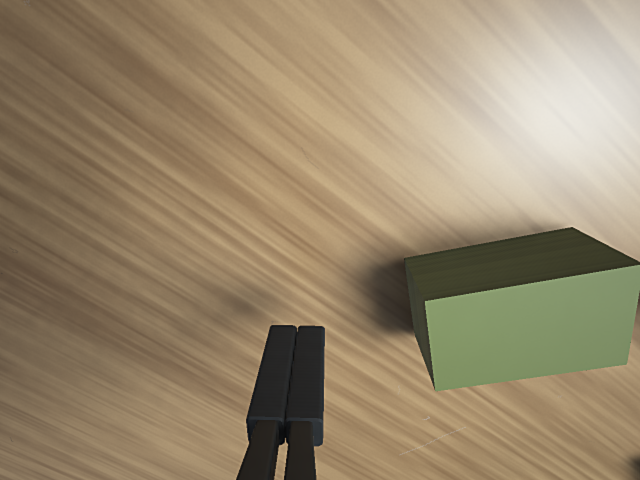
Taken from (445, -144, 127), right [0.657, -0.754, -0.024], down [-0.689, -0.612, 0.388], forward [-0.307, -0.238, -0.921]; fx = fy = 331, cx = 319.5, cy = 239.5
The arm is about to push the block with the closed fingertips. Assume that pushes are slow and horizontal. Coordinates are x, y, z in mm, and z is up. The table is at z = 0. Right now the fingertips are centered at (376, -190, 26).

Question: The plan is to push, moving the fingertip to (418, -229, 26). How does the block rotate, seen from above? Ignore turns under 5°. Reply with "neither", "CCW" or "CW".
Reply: neither

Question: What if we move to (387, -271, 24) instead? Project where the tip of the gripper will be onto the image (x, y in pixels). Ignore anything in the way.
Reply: (458, 421)

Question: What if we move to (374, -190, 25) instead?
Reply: (293, 338)
